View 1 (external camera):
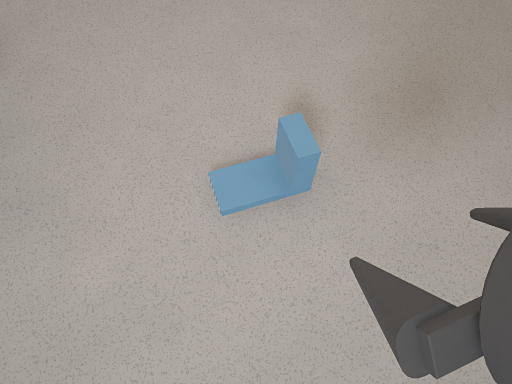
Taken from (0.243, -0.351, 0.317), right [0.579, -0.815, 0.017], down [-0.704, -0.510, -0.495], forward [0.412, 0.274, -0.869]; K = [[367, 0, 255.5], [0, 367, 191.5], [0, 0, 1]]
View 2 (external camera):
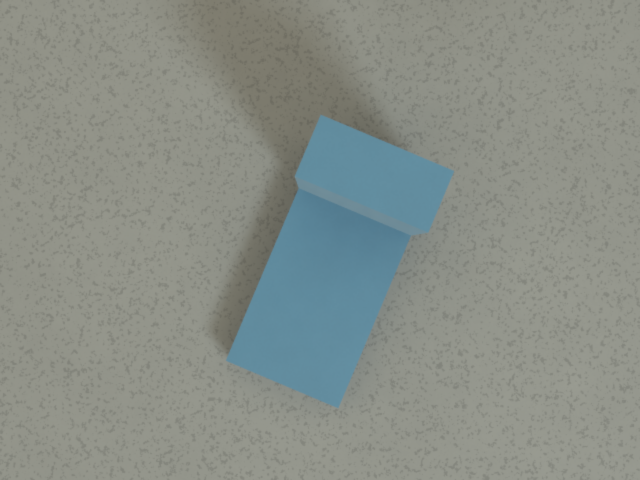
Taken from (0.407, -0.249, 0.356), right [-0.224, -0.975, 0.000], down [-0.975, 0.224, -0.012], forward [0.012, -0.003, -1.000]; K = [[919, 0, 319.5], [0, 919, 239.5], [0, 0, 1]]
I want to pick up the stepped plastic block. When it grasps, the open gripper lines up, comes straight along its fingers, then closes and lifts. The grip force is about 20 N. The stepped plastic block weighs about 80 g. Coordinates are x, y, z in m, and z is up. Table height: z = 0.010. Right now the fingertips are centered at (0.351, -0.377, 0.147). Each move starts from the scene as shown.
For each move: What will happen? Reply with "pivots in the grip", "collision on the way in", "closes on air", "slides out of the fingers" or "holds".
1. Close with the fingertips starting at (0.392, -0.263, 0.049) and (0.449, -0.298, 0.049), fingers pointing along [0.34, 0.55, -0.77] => holds
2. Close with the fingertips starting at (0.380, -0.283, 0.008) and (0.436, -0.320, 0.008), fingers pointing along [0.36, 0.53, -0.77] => collision on the way in
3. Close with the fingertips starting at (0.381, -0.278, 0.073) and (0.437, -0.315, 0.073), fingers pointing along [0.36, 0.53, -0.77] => closes on air
